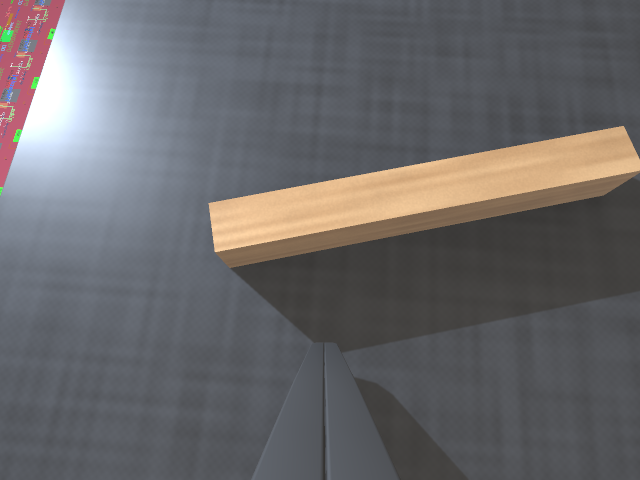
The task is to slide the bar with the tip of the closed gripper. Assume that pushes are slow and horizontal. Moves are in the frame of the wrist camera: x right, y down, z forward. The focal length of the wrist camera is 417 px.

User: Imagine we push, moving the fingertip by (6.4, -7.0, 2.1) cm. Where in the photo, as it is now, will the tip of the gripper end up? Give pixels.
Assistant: (501, 144)

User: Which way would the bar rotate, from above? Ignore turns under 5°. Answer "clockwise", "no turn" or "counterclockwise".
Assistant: counterclockwise
